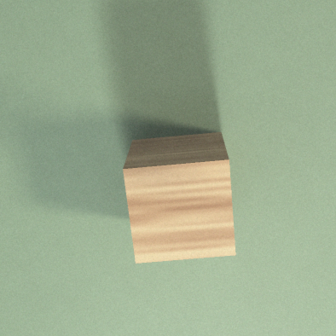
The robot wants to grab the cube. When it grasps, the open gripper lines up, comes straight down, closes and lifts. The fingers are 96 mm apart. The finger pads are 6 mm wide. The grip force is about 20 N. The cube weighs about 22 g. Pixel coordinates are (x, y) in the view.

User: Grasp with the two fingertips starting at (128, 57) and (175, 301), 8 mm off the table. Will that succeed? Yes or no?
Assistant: Yes
